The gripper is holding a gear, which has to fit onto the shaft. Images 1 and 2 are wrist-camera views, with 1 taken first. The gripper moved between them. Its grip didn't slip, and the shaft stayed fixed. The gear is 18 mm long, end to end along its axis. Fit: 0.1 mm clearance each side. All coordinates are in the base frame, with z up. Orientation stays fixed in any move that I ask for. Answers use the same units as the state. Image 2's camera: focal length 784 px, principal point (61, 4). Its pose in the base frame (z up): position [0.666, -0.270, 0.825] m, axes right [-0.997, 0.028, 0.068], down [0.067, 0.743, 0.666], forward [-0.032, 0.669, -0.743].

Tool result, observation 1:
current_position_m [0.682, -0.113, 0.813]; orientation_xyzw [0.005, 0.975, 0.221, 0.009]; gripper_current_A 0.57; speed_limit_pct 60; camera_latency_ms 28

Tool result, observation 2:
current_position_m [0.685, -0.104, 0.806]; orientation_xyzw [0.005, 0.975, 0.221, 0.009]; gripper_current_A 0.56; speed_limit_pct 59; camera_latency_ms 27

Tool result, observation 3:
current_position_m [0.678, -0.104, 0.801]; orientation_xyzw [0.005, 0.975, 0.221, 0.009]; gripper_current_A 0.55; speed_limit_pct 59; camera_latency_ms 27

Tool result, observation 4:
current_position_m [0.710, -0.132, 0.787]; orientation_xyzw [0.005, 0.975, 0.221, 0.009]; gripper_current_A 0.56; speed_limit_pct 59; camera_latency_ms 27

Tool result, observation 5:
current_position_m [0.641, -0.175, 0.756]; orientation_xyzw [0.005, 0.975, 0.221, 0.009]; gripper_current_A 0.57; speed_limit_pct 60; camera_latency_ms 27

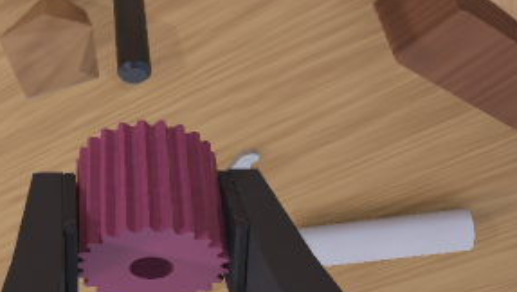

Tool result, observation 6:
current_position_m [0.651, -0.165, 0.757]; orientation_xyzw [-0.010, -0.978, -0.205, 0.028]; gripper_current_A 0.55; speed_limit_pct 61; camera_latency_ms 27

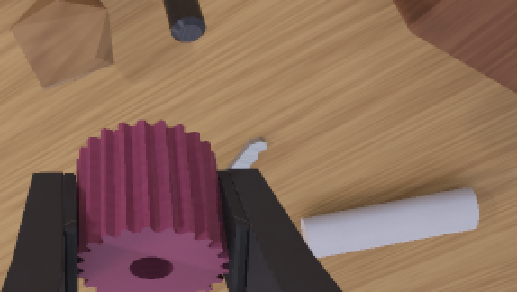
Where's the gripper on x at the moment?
0.651 m
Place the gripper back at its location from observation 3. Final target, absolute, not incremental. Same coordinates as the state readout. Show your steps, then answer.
Now at [0.651, -0.165, 0.757]
Move by [0.027, 0.061, 0.044]
x: 0.651 + 0.027 = 0.678
y: -0.165 + 0.061 = -0.104
z: 0.757 + 0.044 = 0.801
Answer: [0.678, -0.104, 0.801]
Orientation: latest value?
[-0.010, -0.978, -0.205, 0.028]
